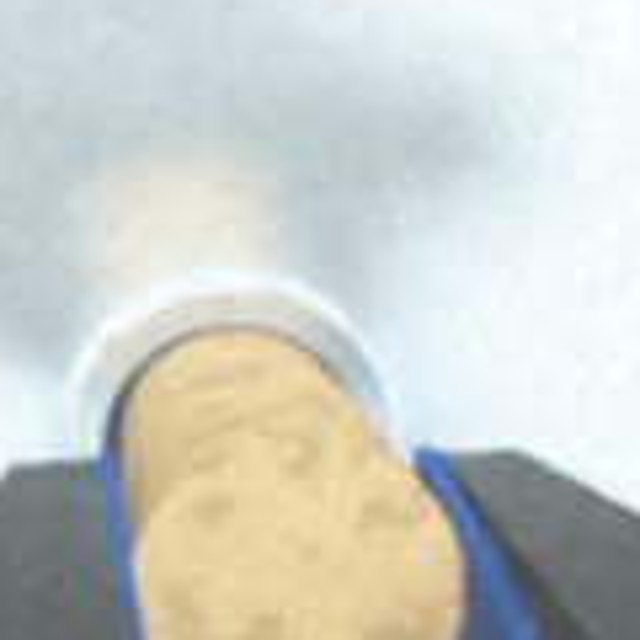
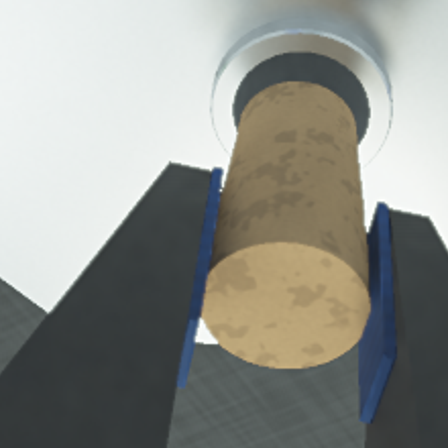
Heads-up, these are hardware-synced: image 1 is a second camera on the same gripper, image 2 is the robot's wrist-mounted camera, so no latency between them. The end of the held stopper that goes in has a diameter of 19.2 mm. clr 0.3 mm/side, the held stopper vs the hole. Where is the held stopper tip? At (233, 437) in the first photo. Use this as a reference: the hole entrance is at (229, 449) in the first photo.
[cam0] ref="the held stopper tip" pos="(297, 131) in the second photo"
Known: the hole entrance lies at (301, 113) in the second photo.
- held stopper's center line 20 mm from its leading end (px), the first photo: (262, 515)
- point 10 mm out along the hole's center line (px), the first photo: (243, 492)
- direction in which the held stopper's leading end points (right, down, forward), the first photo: [0.04, -0.28, 0.96]
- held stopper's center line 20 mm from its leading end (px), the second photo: (291, 218)
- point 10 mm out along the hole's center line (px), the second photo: (298, 151)
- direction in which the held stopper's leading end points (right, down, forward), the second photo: [0.04, -0.65, 0.76]
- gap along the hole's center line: 2 mm
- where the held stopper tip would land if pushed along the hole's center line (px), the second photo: (298, 123)
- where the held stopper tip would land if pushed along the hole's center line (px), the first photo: (230, 428)
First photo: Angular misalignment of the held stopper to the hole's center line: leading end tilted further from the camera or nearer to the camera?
further
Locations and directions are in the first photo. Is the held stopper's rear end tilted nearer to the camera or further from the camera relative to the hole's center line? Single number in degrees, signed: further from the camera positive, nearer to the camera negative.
-3
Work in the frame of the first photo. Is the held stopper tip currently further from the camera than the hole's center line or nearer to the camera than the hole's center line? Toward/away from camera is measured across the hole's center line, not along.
nearer
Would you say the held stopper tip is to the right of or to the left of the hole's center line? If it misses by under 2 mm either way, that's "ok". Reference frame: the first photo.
ok
